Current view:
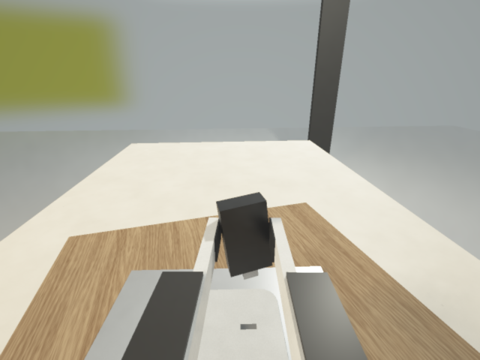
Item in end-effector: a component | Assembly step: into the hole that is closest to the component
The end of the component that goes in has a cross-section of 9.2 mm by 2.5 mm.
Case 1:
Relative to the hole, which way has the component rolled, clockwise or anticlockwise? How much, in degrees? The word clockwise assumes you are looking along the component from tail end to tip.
13 deg anticlockwise
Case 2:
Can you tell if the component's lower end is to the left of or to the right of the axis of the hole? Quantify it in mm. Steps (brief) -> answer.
Tip at (250, 276), hole at (248, 326)
Gap along the axis ≈ 36.7 mm
Pushed straight in, it lands at (250, 320)
Its miss has a component of 1.3 px to the right
Scale that way ≈ 1.54 px/mm
Offset = 1.3 / 1.54 = 0.8 mm
So: 0.8 mm right
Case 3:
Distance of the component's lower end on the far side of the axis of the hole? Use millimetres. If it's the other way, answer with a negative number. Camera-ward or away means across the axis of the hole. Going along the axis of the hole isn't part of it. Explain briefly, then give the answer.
Tip at (250, 276), hole at (248, 326)
Gap along the axis ≈ 36.7 mm
Pushed straight in, it lands at (250, 320)
Its miss has a component of 6.6 px further from the camera
Scale that way ≈ 1.39 px/mm
Offset = 6.6 / 1.39 = 4.7 mm
So: 4.7
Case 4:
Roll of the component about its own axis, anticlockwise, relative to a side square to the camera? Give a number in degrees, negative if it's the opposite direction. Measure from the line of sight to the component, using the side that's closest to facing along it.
11
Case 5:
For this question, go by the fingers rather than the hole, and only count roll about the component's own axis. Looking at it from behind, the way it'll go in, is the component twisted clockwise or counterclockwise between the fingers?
counterclockwise
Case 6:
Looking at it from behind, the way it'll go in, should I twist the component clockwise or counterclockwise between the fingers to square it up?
clockwise
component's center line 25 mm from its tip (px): (246, 242)
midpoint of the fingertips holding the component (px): (244, 227)
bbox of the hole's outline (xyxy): [240, 323, 256, 329]
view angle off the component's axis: 47 deg
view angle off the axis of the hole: 38 deg
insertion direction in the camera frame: [0.00, 0.93, 0.37]
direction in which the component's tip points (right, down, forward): [0.12, 0.92, 0.37]
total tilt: 7 deg
